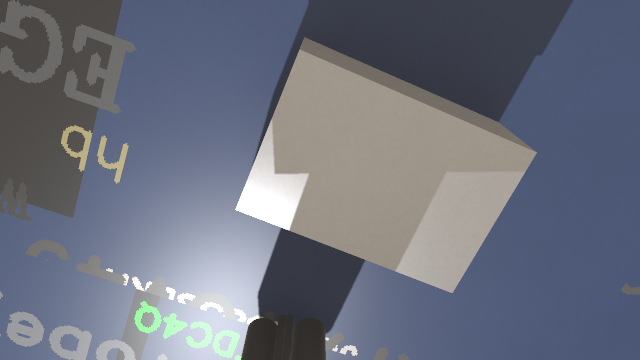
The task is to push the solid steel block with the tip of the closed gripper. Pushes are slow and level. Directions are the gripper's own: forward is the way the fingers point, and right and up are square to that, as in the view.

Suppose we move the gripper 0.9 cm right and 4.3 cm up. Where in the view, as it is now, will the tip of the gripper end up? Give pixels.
(323, 176)

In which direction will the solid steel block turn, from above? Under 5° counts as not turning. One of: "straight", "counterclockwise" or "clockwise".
clockwise
